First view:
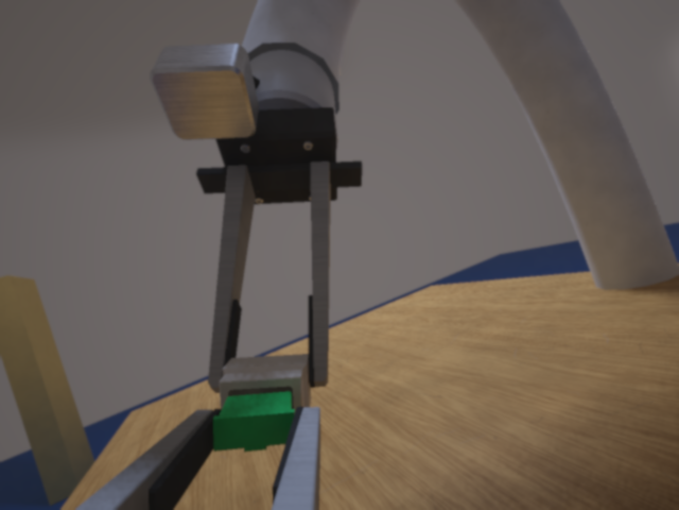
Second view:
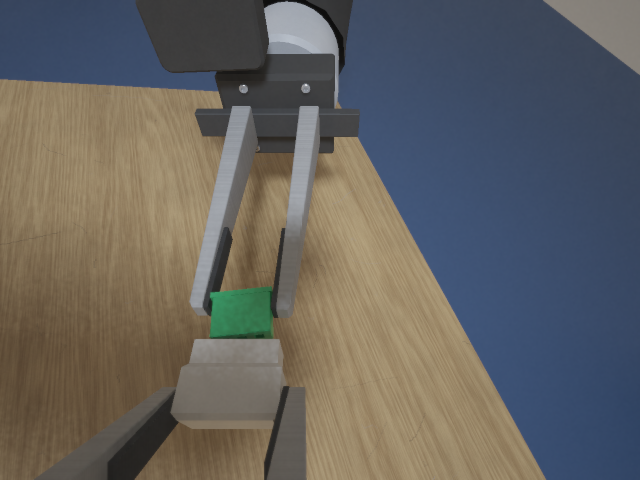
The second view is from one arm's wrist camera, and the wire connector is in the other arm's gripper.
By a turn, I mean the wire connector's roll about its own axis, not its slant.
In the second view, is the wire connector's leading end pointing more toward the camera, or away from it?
Toward
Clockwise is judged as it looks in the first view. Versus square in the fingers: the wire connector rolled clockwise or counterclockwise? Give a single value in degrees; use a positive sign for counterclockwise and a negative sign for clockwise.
0
